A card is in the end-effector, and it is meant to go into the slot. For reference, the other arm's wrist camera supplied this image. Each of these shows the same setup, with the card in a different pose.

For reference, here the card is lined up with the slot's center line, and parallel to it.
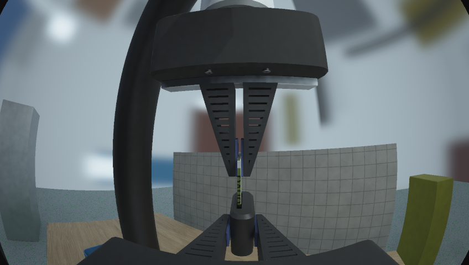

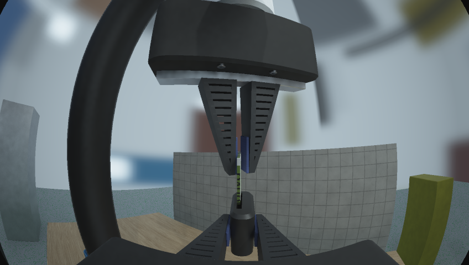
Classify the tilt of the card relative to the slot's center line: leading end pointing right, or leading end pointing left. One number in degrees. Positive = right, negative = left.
0
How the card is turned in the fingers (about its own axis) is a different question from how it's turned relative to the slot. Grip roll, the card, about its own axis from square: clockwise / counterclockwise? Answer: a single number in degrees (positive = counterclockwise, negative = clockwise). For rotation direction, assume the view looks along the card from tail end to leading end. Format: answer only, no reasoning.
-21
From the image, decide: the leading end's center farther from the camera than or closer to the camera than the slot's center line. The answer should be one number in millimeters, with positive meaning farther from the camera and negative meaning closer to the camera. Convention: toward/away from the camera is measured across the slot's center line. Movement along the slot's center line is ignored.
0.0
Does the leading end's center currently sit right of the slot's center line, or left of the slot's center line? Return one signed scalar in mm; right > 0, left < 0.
-0.3

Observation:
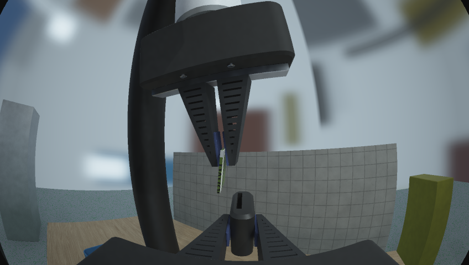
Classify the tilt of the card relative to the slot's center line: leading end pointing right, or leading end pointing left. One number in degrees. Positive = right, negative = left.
-6
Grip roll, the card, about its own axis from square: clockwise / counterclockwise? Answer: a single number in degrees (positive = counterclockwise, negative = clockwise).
6
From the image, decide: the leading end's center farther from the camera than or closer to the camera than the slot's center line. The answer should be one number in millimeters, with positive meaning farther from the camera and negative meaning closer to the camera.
10.6
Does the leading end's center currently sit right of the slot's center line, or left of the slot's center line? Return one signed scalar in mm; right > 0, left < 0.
-13.9

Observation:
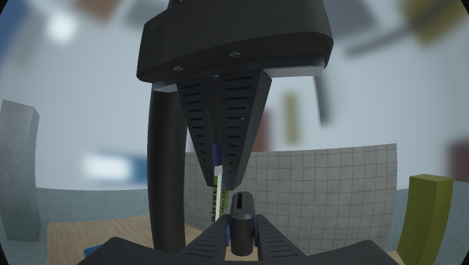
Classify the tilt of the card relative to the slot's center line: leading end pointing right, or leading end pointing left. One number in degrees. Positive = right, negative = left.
-5
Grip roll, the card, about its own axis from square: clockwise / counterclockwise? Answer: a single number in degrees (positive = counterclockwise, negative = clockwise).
11
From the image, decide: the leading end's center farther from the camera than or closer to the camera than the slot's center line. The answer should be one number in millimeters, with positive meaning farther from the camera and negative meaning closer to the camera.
-21.1
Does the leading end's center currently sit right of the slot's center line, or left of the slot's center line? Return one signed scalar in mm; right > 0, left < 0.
-13.0

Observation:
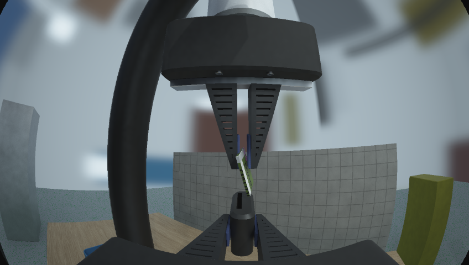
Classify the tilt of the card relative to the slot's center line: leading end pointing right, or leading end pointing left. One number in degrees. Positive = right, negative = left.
15
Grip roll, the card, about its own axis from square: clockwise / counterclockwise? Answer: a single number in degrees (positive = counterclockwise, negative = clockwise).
-14
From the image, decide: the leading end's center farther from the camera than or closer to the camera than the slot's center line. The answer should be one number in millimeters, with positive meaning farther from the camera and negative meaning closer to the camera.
12.0
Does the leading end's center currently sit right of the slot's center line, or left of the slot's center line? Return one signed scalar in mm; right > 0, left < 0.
8.5

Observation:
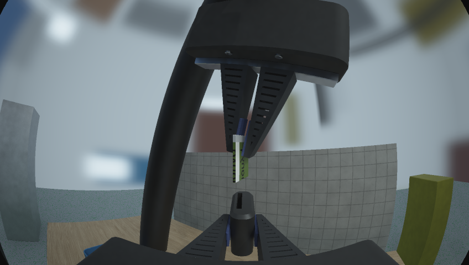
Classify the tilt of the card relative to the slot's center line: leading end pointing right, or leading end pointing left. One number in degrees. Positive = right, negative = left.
0
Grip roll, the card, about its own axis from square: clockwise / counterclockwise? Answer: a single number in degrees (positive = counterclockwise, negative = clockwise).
-2
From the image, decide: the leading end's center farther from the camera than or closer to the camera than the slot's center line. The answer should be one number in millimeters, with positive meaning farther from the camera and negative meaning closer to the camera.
3.6
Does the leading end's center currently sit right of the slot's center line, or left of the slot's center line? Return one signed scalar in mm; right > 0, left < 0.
1.2

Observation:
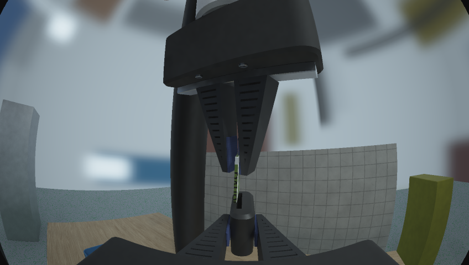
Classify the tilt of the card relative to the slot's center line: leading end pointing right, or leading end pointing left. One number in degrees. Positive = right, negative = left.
-3
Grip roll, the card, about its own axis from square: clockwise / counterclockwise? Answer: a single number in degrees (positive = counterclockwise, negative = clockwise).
26
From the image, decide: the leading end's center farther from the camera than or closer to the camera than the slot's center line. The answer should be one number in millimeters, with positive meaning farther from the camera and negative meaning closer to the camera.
0.8
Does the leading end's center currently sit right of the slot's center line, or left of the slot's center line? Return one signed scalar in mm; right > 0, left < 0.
-2.1

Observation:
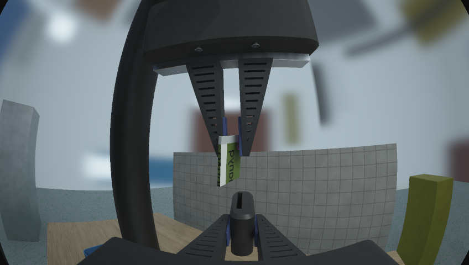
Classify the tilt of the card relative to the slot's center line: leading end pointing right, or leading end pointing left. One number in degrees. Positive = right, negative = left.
-3
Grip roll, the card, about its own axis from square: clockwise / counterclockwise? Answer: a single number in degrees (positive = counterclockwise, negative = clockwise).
-29
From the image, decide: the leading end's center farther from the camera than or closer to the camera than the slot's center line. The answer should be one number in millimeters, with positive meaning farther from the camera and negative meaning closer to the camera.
-3.0
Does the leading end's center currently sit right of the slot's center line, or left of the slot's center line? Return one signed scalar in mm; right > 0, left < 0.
-7.2
